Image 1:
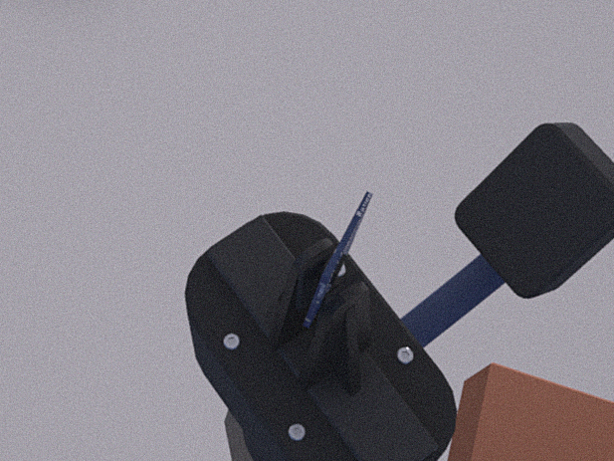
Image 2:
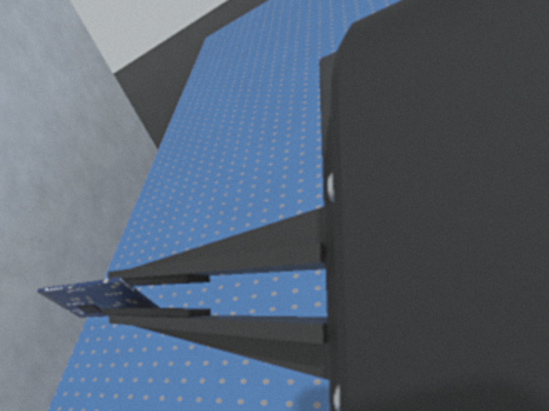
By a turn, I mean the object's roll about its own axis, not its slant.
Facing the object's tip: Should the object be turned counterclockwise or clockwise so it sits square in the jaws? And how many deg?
27° clockwise

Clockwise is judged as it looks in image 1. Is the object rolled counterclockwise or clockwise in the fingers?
Counterclockwise

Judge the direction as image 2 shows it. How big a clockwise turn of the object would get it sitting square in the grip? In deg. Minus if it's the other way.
-27
